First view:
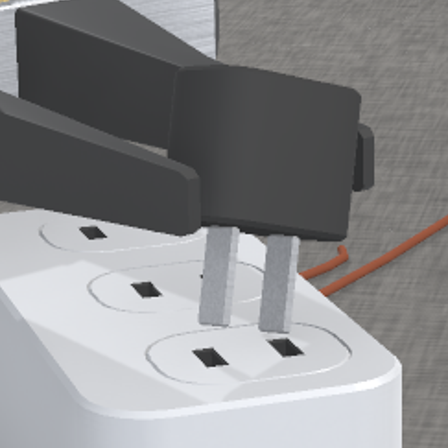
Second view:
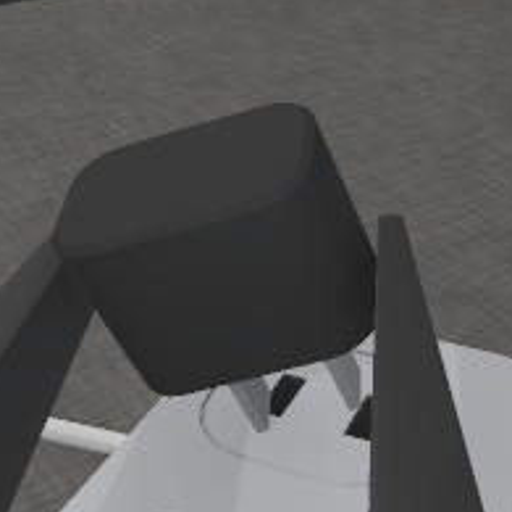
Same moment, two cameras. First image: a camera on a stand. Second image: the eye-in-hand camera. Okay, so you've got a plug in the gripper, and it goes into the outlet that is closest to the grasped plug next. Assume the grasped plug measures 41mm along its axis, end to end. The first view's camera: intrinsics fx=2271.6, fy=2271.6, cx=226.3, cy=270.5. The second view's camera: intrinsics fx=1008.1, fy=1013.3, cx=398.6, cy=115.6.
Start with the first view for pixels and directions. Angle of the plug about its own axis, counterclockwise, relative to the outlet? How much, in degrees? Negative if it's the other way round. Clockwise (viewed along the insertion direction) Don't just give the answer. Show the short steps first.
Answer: Across its lower end, its midline runs from [209, 325] to [277, 333]
Matched to the outlet, that would run from [202, 324] to [285, 333]
So it's rolled about 21° counterclockwise
Answer: 21

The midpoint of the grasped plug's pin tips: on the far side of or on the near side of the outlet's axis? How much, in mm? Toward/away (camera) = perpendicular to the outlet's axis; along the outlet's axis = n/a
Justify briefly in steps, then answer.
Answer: The first view: lower end at [243, 329], outlet at [247, 352]
The second view: lower end at [310, 403], outlet at [324, 405]
Let g be the gap along the axis, d the offset away from the first view's camera, and s the offset to the right in the first view
s ≈ -0.5 mm
In the first view it looks 3.7 mm out along the axis: 0.94 g + 0.34 d = 3.7
In the second view it looks 0.4 mm out along the axis: 0.77 g - 0.46 d + 0.43 s = 0.4
Solving: g = 2.8 mm, d = 3.3 mm
Answer: far side, 3.3 mm

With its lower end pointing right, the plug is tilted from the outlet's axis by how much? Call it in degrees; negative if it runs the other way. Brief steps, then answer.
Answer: Lower end at [243, 329]
30 mm back along its center line: [263, 144]
If it were straight, that would be at [240, 148]
The difference has a component of 23.4 px right
At about 6.29 px/mm, that's 23.4 / 6.29 = 3.7 mm
Its upper end leans asin(3.7 / 30) = 7° that way, so its lower end points left
Answer: -7

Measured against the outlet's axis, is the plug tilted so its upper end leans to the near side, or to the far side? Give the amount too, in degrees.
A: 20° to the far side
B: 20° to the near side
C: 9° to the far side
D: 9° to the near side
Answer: A
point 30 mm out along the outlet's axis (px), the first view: [244, 171]
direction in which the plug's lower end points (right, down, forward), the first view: [-0.10, 0.99, -0.04]
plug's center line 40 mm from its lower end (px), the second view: [183, 174]
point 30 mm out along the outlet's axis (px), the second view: [319, 209]
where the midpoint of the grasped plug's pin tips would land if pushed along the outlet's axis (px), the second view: [311, 420]
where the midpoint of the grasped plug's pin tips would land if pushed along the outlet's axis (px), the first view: [244, 345]

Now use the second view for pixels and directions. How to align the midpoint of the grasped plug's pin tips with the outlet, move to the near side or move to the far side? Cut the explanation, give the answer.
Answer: far side

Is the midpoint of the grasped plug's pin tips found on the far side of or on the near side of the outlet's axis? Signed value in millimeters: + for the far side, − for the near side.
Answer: -2.7
